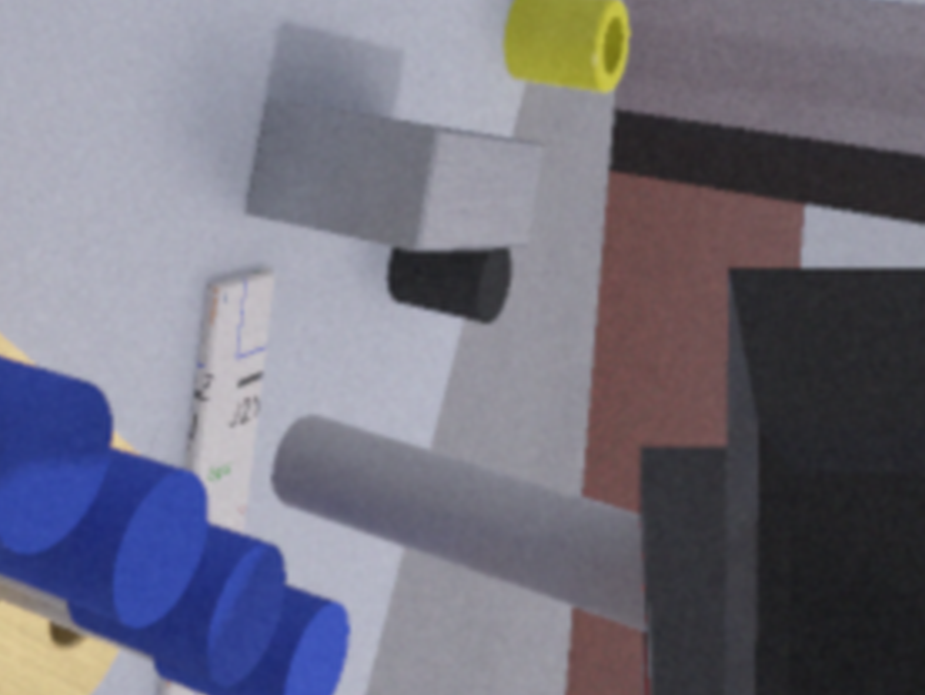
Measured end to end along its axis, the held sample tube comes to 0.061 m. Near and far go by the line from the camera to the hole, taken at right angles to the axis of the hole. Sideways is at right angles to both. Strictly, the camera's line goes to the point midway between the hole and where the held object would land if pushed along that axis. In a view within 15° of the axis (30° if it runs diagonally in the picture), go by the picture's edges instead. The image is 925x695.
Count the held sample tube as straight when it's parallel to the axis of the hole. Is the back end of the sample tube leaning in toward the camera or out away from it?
away
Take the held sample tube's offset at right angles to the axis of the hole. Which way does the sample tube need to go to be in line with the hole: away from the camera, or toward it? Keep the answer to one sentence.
It needs to go away from the camera.
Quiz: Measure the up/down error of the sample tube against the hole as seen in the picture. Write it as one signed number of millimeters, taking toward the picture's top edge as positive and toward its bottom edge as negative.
+17 mm
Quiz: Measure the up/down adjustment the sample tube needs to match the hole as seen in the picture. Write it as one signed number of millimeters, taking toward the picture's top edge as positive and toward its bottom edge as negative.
-17 mm
